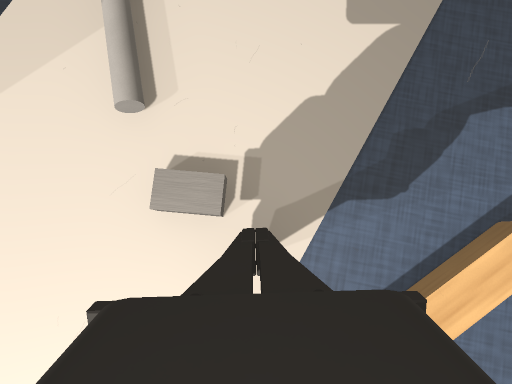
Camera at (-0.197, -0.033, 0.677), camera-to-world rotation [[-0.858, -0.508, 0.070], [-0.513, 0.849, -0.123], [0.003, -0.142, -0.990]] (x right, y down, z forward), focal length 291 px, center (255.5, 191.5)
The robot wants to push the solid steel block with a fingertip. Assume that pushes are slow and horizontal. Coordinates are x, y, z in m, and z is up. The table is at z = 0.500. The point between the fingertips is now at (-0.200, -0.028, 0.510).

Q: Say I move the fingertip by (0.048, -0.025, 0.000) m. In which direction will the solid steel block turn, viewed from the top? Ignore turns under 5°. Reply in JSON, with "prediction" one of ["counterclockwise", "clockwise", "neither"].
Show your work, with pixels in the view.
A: The push goes from (255, 243) to (206, 163).
In the view, it goes mostly up.
The center of mass is at (190, 193).
The push's line passes right of the center of mass.
Pushing up, right of the center of mass, turns it counterclockwise.
Answer: {"prediction": "counterclockwise"}
